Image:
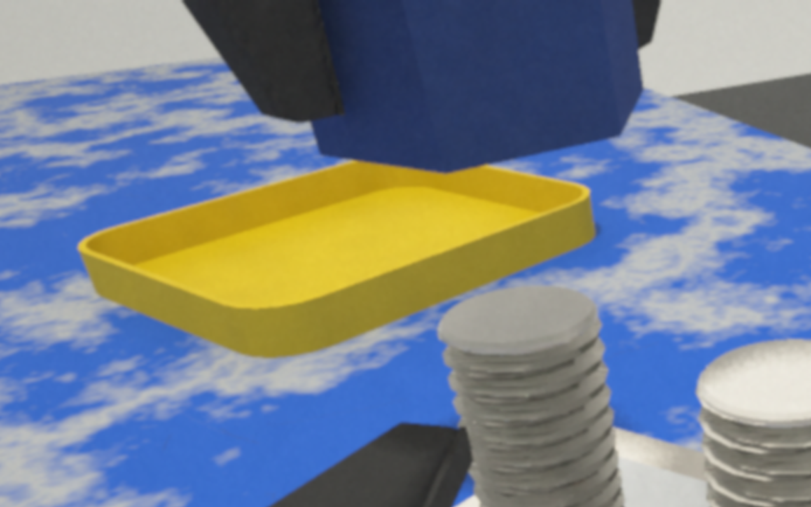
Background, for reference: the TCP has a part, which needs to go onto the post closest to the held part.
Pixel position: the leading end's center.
(491, 122)

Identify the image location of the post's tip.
(518, 312)

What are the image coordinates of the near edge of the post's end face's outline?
(522, 340)

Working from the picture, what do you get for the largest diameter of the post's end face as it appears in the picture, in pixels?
150

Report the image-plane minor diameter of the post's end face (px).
54

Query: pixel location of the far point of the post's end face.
(513, 287)

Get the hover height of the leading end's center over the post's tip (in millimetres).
27

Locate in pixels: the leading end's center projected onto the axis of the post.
(483, 122)

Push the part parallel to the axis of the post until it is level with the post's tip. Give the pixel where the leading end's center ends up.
(525, 312)

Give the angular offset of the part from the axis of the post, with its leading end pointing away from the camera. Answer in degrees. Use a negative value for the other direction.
1.4

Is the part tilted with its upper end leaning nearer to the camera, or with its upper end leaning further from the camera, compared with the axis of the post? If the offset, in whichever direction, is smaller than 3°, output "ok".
ok

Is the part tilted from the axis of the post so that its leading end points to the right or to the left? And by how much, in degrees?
2.2° right
